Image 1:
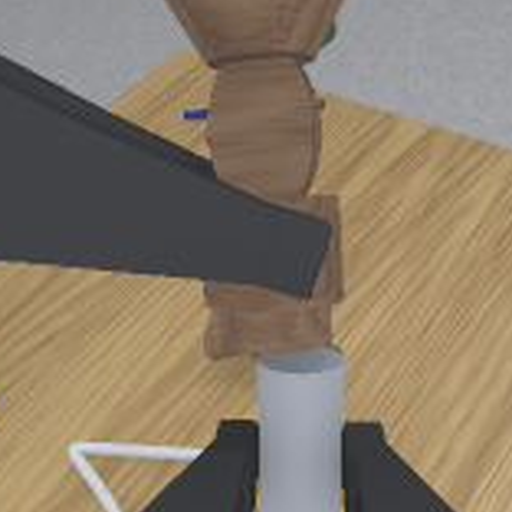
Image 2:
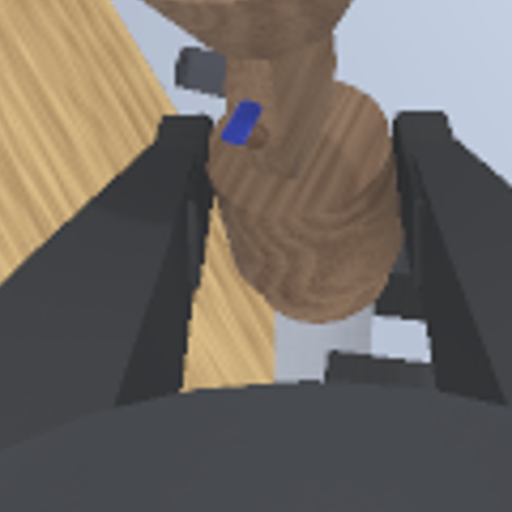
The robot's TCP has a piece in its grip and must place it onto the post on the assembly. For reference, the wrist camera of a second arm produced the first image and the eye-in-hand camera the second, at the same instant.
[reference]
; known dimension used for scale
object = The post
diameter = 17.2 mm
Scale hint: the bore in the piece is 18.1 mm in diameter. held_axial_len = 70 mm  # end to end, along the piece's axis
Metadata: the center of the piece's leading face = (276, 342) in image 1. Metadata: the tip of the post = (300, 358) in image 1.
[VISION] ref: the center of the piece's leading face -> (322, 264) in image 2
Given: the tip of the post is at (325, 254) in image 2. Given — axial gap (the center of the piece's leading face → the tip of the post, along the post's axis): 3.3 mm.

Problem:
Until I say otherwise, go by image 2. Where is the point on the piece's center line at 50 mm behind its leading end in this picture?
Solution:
(273, 26)
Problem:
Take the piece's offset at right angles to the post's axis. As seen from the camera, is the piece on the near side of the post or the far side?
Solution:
near
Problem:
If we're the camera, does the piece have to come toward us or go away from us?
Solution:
away from us
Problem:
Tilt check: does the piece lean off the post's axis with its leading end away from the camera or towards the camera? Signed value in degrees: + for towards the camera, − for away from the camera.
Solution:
-3
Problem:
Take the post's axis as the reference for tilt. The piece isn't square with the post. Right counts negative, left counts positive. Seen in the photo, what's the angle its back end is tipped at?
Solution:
9°
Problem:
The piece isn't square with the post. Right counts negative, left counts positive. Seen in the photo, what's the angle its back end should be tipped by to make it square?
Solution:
-9°
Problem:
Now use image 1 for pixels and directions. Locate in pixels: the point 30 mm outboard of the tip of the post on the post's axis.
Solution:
(302, 206)
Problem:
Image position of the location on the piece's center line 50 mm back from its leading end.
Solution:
(261, 79)
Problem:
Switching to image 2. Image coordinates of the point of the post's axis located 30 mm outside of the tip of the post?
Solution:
(329, 119)
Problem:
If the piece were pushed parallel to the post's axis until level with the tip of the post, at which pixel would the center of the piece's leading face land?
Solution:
(322, 277)
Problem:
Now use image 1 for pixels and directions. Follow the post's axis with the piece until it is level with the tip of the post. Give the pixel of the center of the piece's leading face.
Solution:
(276, 358)
